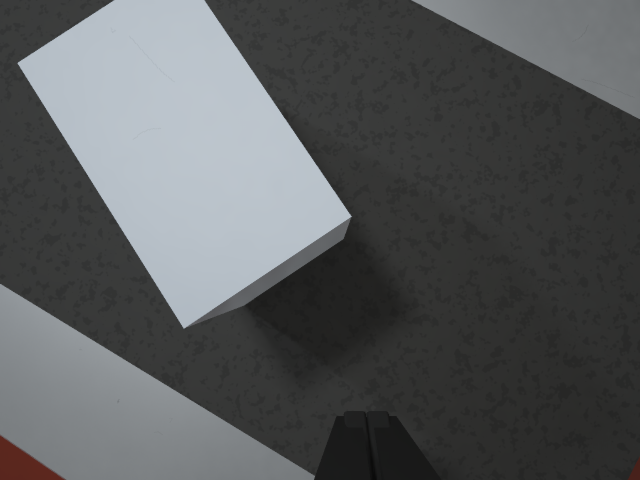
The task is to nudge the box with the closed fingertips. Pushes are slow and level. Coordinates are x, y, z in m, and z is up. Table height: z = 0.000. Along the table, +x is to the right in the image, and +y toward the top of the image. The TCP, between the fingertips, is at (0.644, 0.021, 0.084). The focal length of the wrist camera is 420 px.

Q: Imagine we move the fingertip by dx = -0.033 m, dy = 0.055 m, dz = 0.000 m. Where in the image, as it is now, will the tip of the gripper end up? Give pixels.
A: (262, 247)

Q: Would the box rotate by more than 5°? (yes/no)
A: no

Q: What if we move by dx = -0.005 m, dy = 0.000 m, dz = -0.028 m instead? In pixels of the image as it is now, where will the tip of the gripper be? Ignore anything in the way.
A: (346, 396)

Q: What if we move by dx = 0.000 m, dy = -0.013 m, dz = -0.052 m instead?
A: (356, 410)
